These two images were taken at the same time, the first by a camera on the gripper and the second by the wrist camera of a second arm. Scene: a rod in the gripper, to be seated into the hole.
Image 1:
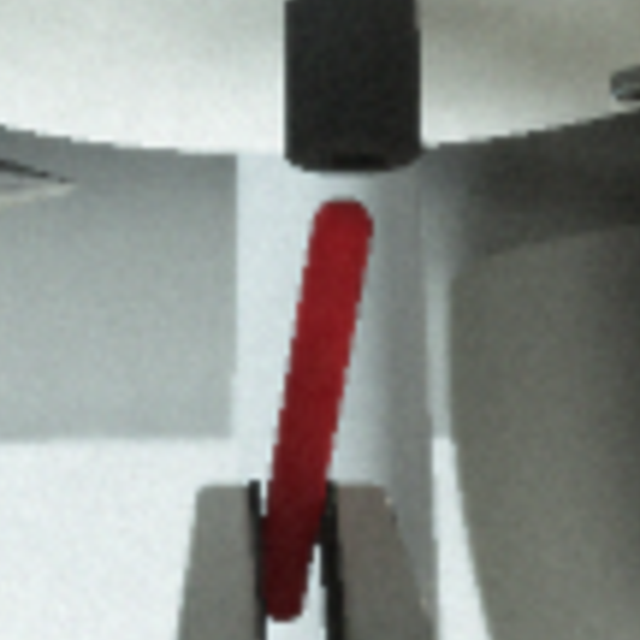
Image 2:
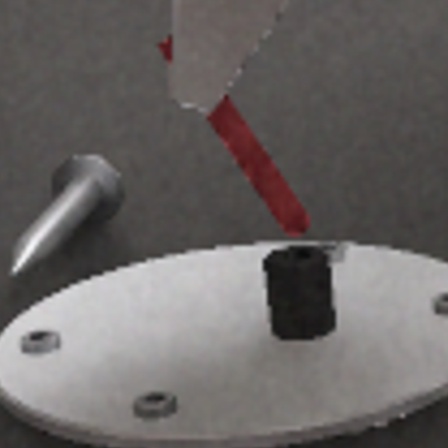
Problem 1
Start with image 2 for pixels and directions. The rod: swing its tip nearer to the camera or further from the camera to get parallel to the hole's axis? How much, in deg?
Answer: 11° further
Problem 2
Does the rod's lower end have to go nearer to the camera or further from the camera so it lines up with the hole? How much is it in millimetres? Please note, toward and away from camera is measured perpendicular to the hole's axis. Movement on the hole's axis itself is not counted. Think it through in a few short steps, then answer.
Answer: Image 2: tip at (303, 233), hole at (295, 255)
Image 1: tip at (347, 199), hole at (353, 161)
Let g be the gap along the axis, d the offset away from image 2's camera, and s the offset to the right in image 2
s ≈ 1.5 mm
In image 2 it looks 3.1 mm out along the axis: 0.94 g + 0.34 d = 3.1
In image 1 it looks -0.5 mm across the axis (right is positive): -1.0 d + 0.02 s = -0.5
Solving: g = 3.1 mm, d = 0.5 mm
Answer: 0.5 mm nearer
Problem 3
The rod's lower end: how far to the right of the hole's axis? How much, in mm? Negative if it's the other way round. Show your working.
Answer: Tip at (303, 233), hole at (295, 255)
Gap along the axis ≈ 3.1 mm
Pushed straight in, it lands at (305, 253)
Its miss has a component of 10.2 px to the right
Scale that way ≈ 6.75 px/mm
Offset = 10.2 / 6.75 = 1.5 mm
Answer: 1.5
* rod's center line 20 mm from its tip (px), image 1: (303, 449)
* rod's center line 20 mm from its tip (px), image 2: (225, 119)
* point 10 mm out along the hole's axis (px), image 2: (288, 191)
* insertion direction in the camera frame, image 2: [0.02, 0.89, 0.46]
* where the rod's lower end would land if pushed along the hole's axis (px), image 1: (346, 156)
